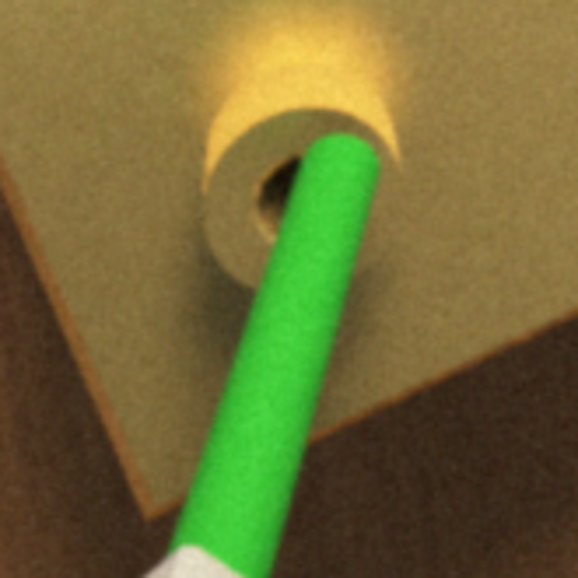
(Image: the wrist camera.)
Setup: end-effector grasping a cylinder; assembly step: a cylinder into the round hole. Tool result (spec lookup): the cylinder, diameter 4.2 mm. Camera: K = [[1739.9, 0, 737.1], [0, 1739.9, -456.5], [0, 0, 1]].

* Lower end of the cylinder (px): (341, 167)
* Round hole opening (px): (304, 201)
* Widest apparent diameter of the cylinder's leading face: 78 px
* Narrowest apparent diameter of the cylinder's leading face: 65 px
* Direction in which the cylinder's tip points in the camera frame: [-0.02, -0.31, 0.95]
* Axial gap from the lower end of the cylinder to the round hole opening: 2.4 mm
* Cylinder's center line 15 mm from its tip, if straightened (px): (356, 304)
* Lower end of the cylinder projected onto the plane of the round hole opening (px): (339, 149)
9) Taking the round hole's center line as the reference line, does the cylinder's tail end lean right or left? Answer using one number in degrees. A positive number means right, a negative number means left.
-15
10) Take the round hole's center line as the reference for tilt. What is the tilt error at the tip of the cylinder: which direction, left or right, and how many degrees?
Right, 15°
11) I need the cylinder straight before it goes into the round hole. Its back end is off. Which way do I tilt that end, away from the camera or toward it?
Toward the camera.
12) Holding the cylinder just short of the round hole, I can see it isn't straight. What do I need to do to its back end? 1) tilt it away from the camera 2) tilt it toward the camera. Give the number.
2
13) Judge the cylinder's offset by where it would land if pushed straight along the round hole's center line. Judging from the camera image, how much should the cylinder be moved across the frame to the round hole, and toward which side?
2.1 mm toward the left
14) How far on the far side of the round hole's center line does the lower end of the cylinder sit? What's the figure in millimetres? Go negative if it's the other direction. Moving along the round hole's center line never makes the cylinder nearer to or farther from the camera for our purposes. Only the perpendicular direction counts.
-2.6
